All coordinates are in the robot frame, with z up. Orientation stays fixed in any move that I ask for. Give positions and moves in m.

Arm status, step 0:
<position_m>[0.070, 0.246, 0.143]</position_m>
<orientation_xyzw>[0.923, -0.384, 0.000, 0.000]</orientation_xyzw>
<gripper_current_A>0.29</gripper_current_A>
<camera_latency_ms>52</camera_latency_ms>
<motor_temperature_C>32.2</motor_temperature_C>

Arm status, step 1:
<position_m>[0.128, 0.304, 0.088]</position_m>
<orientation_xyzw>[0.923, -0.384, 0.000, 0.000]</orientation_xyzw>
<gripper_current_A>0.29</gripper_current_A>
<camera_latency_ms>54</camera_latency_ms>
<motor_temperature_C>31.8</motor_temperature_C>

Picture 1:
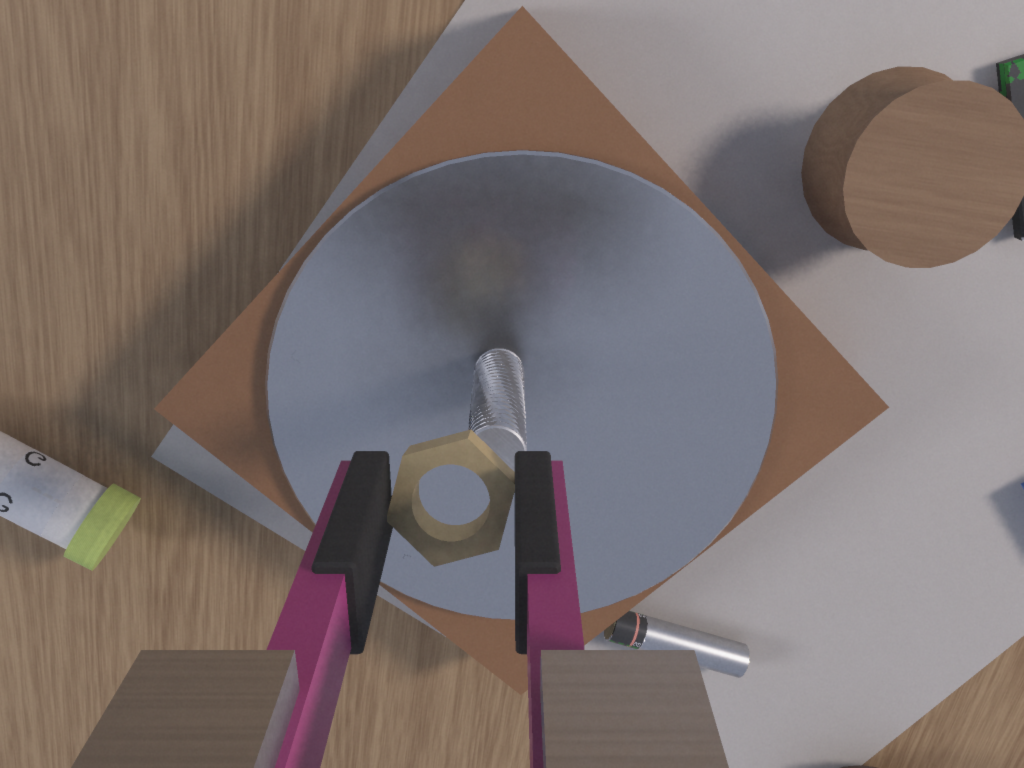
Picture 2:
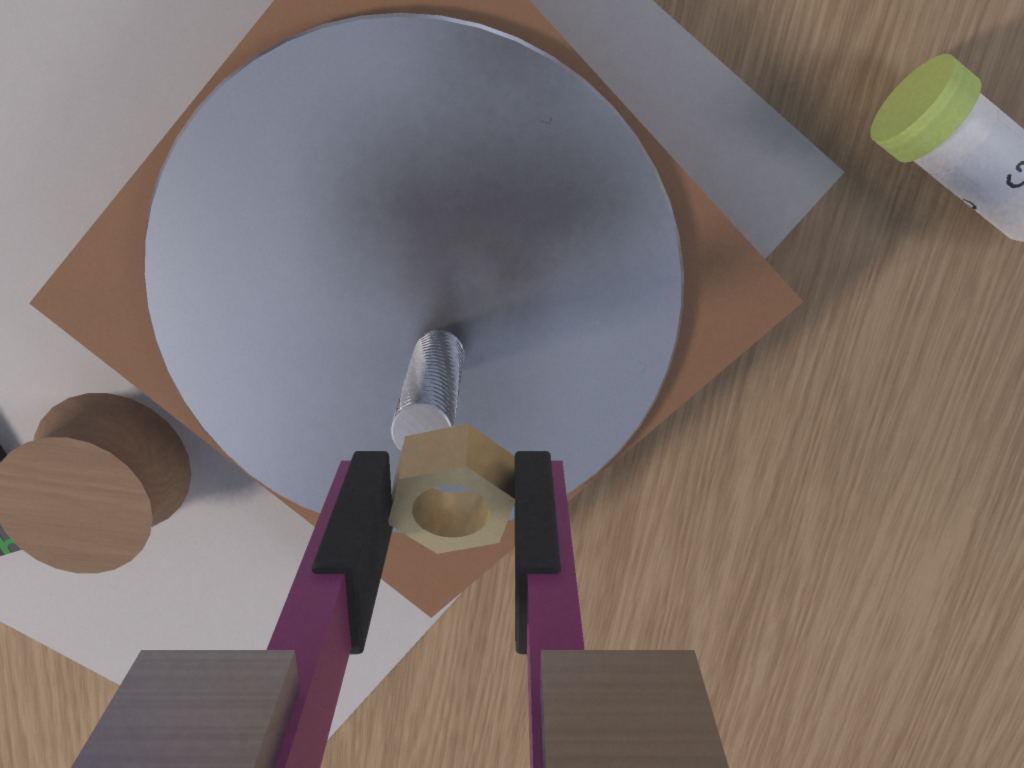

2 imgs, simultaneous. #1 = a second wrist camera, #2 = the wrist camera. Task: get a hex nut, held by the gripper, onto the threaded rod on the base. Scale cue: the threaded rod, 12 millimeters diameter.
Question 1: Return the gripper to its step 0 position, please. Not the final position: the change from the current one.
[-0.058, -0.058, 0.055]

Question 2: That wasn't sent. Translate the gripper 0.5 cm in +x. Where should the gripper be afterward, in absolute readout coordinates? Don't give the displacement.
[0.133, 0.304, 0.088]

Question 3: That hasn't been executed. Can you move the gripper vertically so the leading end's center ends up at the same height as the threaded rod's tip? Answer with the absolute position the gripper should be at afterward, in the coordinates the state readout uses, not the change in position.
[0.128, 0.304, 0.074]
